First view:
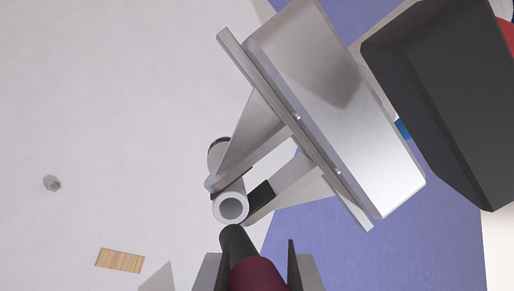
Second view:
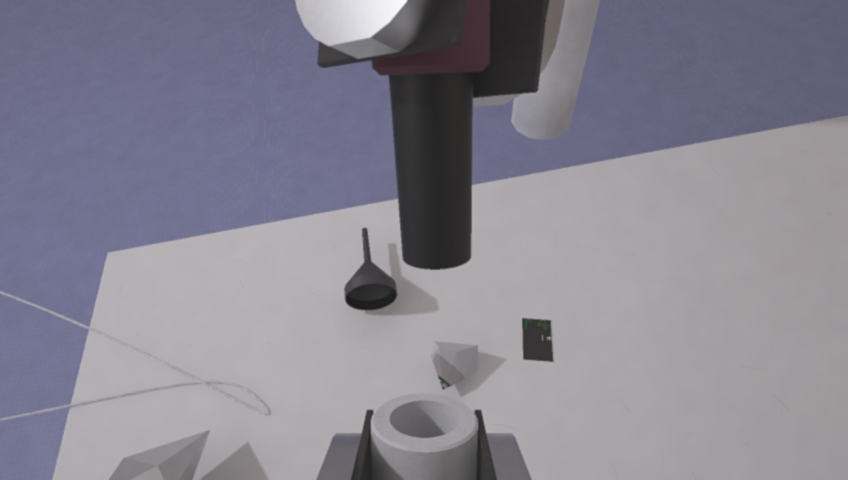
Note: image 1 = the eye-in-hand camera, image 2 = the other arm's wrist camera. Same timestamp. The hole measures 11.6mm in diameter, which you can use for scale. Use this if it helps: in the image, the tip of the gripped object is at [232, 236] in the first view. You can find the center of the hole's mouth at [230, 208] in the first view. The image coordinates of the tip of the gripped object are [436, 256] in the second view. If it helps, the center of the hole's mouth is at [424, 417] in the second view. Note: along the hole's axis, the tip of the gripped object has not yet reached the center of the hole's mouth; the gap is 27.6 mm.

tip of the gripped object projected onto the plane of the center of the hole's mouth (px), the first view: [229, 205]
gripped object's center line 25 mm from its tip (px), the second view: [431, 87]

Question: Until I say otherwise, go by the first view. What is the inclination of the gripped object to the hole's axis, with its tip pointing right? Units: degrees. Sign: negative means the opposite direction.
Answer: -10
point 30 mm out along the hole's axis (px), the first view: [234, 244]
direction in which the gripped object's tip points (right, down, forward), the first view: [-0.29, -0.17, 0.94]

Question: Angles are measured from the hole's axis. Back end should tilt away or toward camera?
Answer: away

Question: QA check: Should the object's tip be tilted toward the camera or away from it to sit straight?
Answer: The tip should be tilted 3° toward the camera.

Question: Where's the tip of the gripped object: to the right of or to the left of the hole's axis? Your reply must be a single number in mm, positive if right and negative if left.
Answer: 0

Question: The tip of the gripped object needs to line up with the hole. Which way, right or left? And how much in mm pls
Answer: 0 mm
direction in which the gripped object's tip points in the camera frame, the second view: [0.04, 0.94, 0.33]

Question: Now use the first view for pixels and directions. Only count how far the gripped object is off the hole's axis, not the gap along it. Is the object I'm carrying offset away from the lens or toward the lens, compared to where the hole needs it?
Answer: It's offset toward the lens.

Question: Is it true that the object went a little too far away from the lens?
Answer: No
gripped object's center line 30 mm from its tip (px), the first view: [254, 285]
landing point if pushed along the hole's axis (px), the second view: [435, 420]
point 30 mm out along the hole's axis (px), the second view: [425, 240]

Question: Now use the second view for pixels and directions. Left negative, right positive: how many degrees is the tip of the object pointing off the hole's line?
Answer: 2°

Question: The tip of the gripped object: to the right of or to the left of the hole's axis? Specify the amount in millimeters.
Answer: right, 2 mm

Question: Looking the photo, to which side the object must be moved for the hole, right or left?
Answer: Left
